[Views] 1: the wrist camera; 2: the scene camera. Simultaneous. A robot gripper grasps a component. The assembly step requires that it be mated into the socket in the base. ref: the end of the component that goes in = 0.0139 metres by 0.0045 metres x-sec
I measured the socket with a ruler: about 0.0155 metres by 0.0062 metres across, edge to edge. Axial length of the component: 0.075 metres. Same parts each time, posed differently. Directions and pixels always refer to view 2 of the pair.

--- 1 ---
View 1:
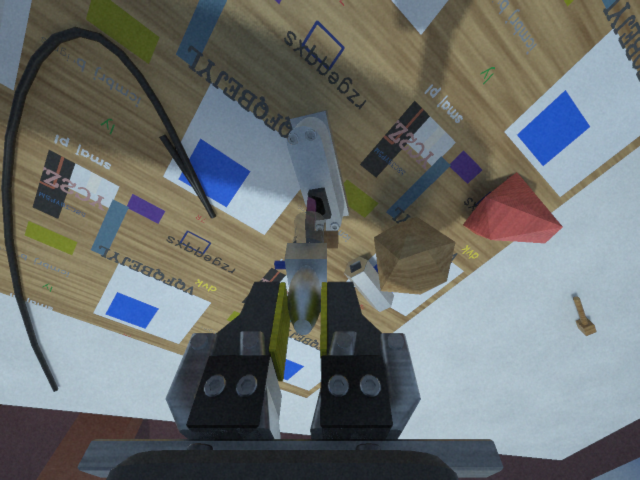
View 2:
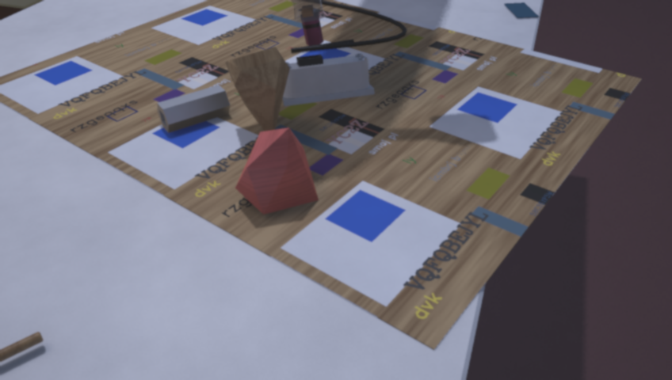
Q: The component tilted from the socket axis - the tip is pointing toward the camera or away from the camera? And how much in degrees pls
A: away, 7.7°

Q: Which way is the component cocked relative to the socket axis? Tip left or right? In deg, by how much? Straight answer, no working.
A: right, 6.1°

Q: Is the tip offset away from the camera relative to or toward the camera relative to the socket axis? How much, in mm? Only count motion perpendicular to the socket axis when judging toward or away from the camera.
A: away, 2 mm

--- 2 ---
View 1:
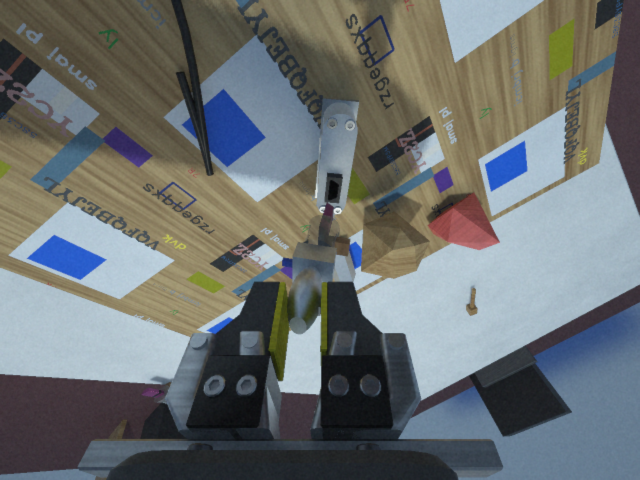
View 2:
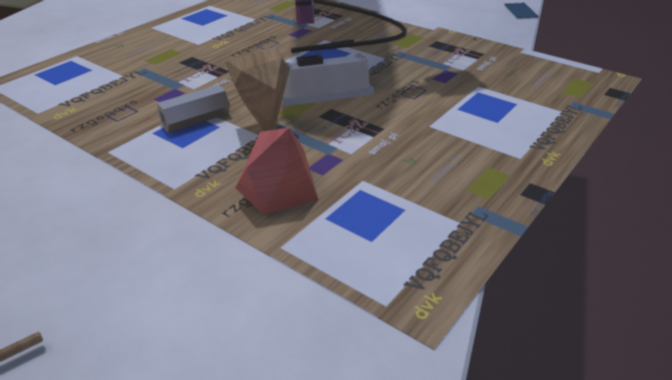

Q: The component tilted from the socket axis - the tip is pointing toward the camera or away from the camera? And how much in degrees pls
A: toward, 9.6°

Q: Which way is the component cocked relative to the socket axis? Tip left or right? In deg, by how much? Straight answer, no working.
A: left, 0.8°

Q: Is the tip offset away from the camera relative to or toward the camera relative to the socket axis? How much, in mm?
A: away, 3 mm

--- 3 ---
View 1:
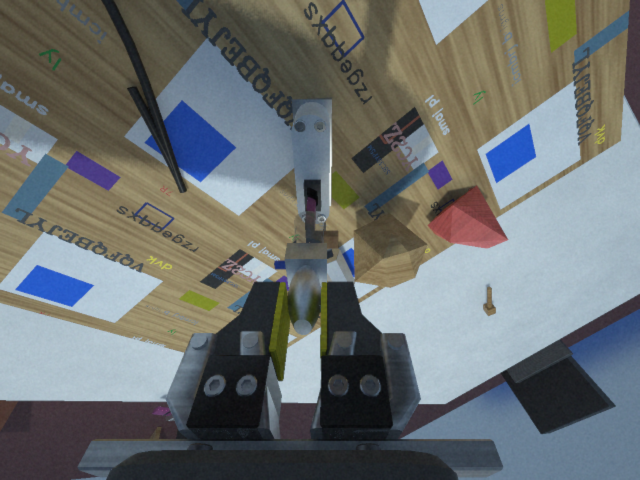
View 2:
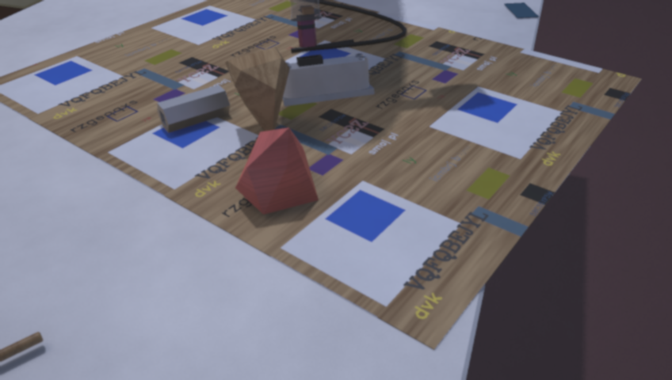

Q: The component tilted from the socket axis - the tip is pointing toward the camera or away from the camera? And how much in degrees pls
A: 0.0°

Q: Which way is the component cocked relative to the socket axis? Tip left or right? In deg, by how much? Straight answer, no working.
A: 0.0°

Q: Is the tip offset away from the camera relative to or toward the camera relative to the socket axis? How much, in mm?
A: 0 mm
